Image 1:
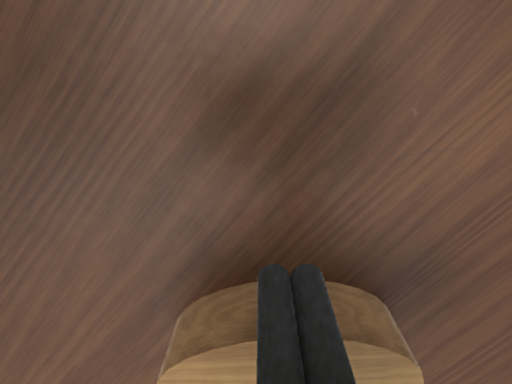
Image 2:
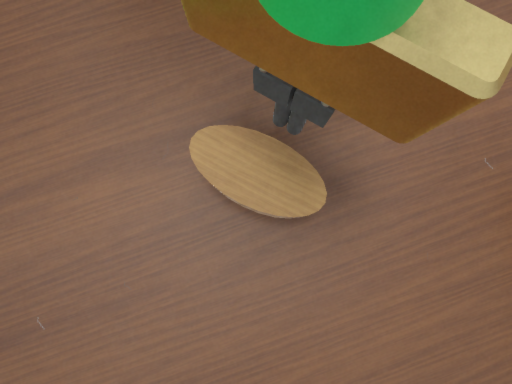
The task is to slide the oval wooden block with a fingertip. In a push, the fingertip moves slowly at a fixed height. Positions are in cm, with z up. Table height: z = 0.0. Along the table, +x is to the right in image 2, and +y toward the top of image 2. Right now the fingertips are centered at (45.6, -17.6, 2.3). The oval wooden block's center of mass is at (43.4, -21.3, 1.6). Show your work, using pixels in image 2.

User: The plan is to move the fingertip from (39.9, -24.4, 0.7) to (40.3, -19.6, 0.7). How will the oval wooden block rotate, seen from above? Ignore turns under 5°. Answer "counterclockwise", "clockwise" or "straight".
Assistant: Center of mass: (257, 174)
Path: (210, 216) to (217, 154)
Looking along the push, its line passes 3.2 cm left of the center of mass.
Pushing on the left turns it clockwise.
Answer: clockwise
